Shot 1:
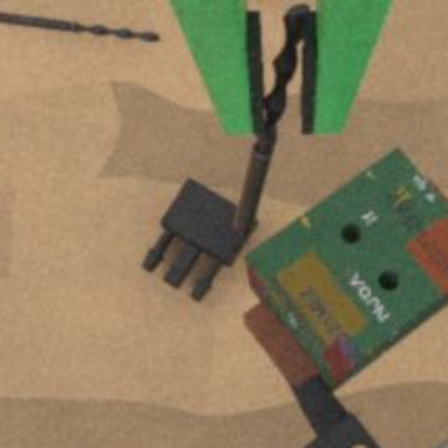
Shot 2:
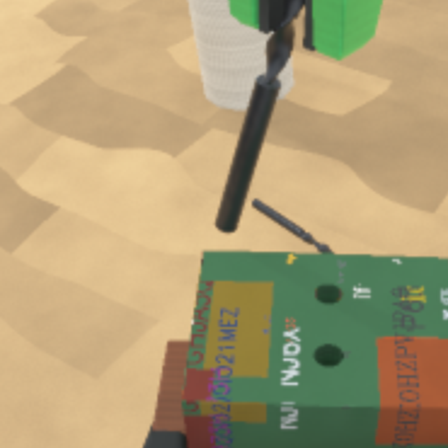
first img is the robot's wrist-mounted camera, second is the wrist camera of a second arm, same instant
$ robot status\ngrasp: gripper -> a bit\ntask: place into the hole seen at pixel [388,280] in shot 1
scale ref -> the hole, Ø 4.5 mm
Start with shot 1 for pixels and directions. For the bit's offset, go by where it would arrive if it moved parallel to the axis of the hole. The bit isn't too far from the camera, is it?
Yes, it is.

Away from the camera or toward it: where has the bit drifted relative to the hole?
Away from it

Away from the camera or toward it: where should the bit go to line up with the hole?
Toward it

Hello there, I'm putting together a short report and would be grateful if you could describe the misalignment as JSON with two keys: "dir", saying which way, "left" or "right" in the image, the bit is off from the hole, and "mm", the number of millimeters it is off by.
{"dir": "left", "mm": 32}

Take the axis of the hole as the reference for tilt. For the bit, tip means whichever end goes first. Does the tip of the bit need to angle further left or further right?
Further right

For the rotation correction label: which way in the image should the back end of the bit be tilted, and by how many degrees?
Left, 8°

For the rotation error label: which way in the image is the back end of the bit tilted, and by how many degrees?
Right, 8°

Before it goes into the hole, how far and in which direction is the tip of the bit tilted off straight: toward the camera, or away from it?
12° toward the camera

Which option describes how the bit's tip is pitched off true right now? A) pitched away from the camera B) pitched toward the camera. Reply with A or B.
B
